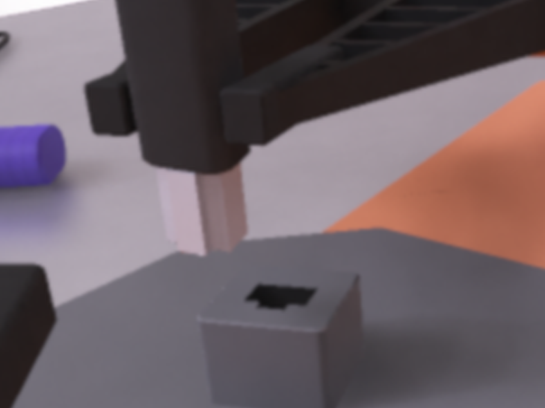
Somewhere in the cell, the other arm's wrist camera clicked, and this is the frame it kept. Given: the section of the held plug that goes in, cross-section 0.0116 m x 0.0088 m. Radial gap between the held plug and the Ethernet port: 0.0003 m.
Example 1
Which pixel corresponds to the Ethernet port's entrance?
[281, 294]

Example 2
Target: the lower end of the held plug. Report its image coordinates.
[208, 238]

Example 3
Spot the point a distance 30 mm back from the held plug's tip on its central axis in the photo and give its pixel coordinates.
[184, 65]

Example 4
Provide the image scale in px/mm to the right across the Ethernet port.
5.4

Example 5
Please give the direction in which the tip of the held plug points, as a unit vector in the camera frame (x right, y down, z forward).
[0.01, 0.84, 0.55]

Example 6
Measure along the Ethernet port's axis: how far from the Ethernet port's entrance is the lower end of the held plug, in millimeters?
16.9 mm

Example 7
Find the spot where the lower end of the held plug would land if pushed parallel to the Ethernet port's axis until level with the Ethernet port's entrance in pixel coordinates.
[220, 326]

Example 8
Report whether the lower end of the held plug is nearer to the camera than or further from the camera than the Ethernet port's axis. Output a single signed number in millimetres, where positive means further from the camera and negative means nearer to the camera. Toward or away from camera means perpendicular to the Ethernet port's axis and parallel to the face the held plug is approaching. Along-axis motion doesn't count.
-9.7

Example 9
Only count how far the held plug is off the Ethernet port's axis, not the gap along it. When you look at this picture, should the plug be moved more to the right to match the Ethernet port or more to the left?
right

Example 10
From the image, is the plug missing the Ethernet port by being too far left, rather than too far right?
Yes

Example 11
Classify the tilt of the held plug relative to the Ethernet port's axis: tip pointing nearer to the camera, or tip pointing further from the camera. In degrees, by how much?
further, 7 degrees
